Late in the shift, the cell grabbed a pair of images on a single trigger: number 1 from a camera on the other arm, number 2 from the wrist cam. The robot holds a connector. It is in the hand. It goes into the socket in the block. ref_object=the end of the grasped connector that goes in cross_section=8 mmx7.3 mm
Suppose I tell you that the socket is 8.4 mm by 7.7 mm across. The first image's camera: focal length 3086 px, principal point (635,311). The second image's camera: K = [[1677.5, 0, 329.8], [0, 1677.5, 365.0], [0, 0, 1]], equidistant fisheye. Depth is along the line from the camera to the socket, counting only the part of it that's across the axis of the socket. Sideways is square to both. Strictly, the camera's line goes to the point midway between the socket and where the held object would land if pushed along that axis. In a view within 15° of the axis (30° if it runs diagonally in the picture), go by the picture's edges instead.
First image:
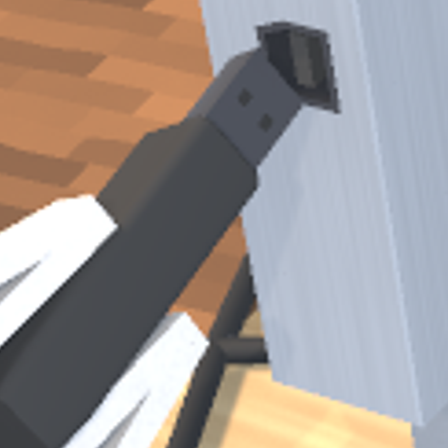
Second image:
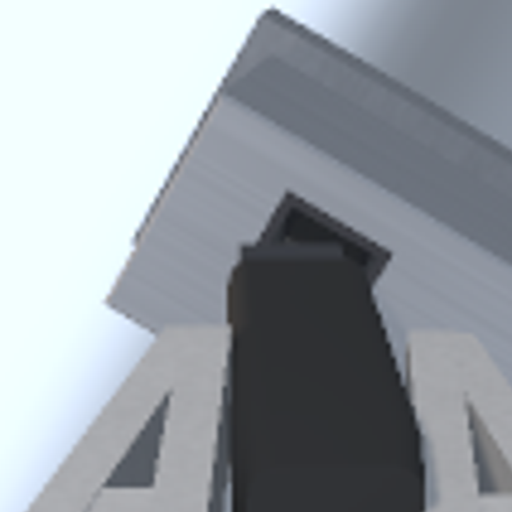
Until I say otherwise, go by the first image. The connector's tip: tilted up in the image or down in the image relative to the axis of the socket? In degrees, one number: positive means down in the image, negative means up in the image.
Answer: -10
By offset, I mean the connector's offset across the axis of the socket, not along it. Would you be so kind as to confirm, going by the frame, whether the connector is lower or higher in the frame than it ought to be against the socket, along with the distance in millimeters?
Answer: Higher, 1.1 mm
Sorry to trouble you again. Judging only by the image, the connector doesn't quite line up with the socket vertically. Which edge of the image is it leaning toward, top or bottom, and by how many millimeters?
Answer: Top, 1.1 mm
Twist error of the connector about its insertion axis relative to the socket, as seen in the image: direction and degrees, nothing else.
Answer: counterclockwise 29°
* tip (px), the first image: (259,82)
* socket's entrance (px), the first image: (297,64)
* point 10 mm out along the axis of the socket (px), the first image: (242,111)
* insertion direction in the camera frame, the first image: [0.50, -0.55, 0.67]
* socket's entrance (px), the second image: (311,269)
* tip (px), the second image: (289,287)
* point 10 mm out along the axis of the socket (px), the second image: (296,300)
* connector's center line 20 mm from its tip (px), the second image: (302,364)
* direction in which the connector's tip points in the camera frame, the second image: [-0.07, -0.31, 0.95]
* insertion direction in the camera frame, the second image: [0.11, -0.29, 0.95]
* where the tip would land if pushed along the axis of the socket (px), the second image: (298,270)
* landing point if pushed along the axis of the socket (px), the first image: (291,55)
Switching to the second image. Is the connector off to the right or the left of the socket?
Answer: It's off to the left.
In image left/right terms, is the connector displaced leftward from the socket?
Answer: Yes
